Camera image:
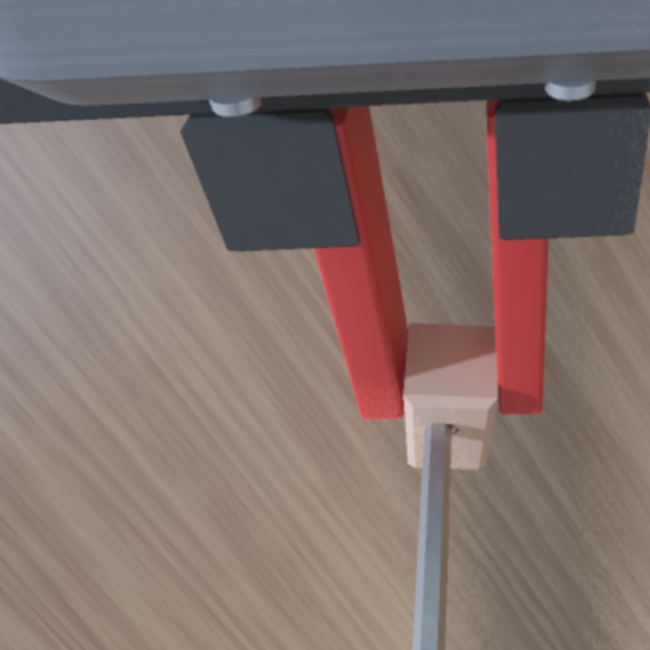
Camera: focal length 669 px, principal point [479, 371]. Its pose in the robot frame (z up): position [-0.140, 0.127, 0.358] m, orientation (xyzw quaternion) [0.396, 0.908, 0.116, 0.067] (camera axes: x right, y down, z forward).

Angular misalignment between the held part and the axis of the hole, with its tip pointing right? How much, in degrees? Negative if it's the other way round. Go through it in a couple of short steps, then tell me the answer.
Tip at [438, 428]
30 mm back along its center line: [430, 604]
If it were straight, that would be at [430, 605]
The difference has a component of 0.4 px right
At about 6.63 px/mm, that's 0.4 / 6.63 = 0.1 mm
Its tail end leans asin(0.1 / 30) = 0° that way
Answer: 0

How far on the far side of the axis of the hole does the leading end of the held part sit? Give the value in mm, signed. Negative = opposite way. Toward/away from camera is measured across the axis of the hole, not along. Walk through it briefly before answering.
Tip at [438, 428], hole at [444, 429]
Gap along the axis ≈ 0.2 mm
Pushed straight in, it lands at [438, 427]
Its miss has a component of 2.2 px closer to the camera
Scale that way ≈ 2.56 px/mm
Offset = 2.2 / 2.56 = 0.9 mm
Answer: -0.9

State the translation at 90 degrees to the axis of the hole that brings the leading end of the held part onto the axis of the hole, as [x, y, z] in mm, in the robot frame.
[-0.2, 1.3, -0.7]

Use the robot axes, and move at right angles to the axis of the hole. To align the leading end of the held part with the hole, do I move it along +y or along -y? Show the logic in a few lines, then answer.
Move right ≈ 1.2 mm, along [-0.64, 0.77, -0.07]
Move farther from the camera ≈ 0.9 mm, along [0.59, 0.43, -0.68]
y: 1.2 × 0.77 + 0.9 × 0.43 = 1.3 mm
Answer: +y

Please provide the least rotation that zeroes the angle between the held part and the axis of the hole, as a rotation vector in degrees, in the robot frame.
[-1, 1, 0]

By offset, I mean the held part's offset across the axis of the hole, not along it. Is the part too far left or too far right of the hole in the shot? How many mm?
Left, 1.2 mm

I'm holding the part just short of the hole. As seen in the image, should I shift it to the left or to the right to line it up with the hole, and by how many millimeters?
To the right, 1.2 mm

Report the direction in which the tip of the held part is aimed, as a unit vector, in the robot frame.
[-0.48, -0.47, -0.74]

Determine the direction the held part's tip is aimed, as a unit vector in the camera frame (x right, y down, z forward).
[0.00, -0.84, 0.54]
